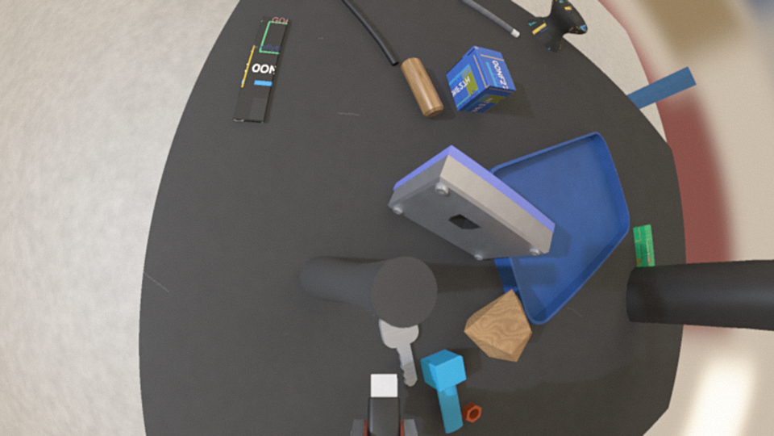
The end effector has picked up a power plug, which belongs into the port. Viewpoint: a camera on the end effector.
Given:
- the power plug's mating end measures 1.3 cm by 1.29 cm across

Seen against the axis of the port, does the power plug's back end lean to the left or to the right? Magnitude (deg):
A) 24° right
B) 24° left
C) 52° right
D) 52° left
A

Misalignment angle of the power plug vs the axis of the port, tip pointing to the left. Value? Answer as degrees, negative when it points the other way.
24

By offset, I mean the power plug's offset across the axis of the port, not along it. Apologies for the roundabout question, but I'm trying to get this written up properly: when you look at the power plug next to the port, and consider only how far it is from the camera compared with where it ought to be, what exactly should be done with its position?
Move it closer to the camera

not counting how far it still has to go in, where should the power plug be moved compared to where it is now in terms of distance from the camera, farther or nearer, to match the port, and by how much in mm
nearer, 13 mm

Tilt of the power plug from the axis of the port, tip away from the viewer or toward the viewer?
away

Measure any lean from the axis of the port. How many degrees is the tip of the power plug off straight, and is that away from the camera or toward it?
22°, away from the camera

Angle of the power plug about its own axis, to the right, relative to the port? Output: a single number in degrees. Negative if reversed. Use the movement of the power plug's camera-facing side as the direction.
-27

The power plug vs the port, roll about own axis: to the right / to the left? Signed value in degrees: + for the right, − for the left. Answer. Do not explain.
-27
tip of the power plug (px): (384, 376)
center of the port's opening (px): (463, 222)
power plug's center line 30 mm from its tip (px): (384, 431)
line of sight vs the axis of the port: 68°
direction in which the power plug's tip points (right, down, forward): [0.00, -0.77, 0.64]
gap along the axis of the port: 91 mm
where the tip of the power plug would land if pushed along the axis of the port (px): (445, 225)
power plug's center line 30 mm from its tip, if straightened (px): (362, 423)
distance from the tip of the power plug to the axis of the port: 16 mm
